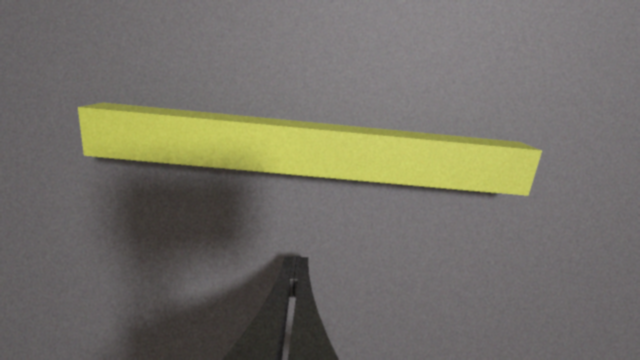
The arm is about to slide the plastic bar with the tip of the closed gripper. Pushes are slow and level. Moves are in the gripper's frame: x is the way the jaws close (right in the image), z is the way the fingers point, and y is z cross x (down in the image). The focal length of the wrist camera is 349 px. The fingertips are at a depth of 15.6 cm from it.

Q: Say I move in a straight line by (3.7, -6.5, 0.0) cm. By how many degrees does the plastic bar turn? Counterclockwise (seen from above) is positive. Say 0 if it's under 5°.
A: 17

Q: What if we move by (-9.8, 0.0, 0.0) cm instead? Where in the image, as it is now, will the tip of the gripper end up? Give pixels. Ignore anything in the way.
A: (76, 261)

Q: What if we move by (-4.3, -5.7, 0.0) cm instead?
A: (185, 136)
